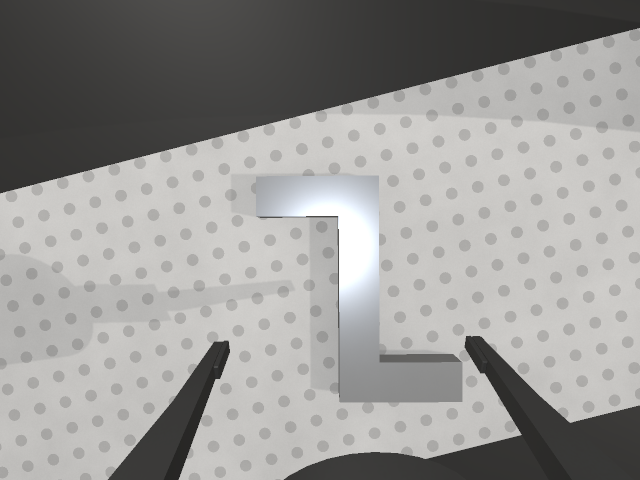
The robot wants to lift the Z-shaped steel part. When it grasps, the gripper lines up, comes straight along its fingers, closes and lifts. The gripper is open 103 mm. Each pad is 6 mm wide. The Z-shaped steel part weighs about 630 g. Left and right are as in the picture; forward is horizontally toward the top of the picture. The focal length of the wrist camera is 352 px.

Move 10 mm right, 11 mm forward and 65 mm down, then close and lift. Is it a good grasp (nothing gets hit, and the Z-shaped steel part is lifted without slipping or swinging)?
Yes

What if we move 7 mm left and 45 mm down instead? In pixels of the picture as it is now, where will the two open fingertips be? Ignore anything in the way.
(238, 321) and (420, 317)

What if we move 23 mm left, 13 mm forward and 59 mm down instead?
(216, 294) and (386, 291)

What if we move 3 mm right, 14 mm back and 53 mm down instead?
(258, 342) and (433, 338)

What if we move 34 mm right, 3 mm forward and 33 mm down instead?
(309, 320) and (503, 316)

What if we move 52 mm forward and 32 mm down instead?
(245, 229) and (440, 225)

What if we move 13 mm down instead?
(236, 337) and (453, 333)

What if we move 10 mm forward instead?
(229, 323) and (464, 319)

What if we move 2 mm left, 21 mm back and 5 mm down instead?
(229, 388) and (456, 383)
